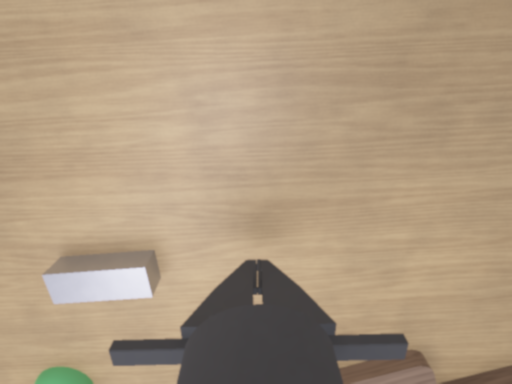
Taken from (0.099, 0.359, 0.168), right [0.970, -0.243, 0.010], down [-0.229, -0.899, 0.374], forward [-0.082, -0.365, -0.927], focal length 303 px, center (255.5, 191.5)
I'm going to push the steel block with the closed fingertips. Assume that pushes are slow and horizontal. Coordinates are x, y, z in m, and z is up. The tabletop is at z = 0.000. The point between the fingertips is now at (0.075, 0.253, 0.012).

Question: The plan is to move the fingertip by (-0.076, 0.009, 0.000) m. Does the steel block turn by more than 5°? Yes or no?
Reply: No

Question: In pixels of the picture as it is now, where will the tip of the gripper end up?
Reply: (134, 276)

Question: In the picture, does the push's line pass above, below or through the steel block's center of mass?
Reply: Through it
